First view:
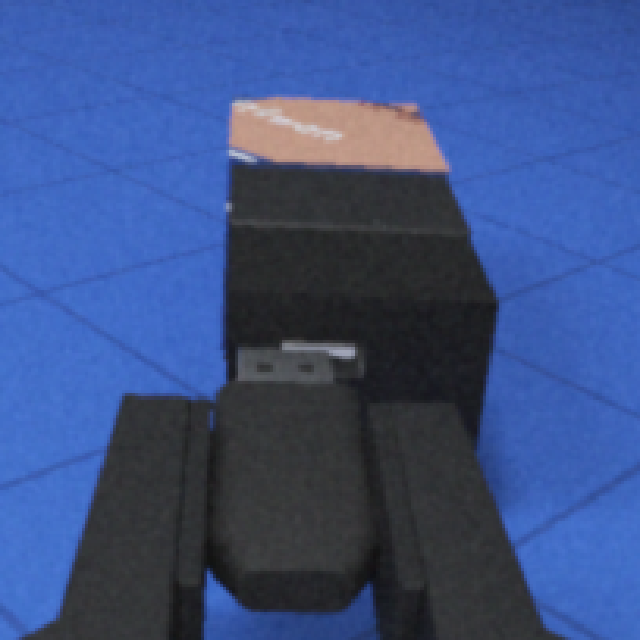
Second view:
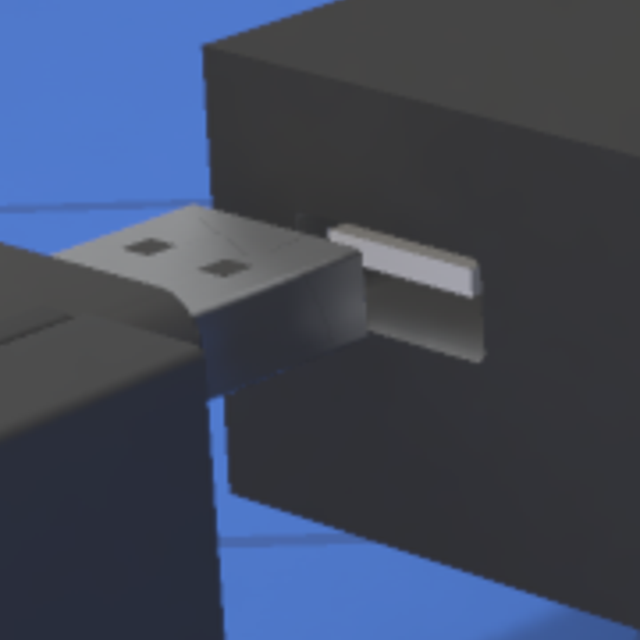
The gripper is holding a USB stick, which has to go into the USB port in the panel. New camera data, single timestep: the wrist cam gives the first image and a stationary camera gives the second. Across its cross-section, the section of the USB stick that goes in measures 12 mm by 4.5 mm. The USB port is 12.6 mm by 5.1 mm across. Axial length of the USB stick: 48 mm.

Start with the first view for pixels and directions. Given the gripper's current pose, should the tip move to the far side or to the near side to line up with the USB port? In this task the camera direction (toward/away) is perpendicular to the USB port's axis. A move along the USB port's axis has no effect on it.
far side
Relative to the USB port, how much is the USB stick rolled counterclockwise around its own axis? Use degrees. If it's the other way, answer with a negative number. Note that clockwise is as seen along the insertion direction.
+1
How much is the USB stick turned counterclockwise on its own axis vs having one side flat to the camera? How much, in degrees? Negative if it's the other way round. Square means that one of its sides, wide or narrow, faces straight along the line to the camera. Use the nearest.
-5
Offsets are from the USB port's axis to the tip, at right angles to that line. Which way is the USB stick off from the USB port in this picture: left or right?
left
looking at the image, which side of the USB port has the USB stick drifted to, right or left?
left
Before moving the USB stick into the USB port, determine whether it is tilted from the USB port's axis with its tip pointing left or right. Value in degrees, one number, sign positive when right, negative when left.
0
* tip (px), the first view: (283, 363)
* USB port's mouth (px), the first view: (318, 359)
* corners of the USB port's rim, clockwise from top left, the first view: (272, 341), (366, 345), (363, 378), (270, 374)
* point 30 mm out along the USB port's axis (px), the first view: (331, 482)
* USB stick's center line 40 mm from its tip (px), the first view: (292, 542)
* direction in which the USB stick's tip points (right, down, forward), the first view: [-0.03, -0.42, 0.91]
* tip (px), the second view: (281, 269)
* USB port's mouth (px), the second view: (388, 286)
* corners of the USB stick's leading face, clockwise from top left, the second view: (193, 201), (365, 247), (371, 339), (199, 291)
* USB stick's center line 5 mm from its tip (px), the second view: (201, 299)
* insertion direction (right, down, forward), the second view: [0.65, -0.16, 0.74]
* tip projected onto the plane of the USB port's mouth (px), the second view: (319, 255)
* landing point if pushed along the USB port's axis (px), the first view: (283, 355)
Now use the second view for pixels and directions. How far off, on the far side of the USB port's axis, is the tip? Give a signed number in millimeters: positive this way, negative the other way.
+4.0
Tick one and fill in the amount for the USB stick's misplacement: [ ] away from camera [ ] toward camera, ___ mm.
Away from camera, 4.0 mm
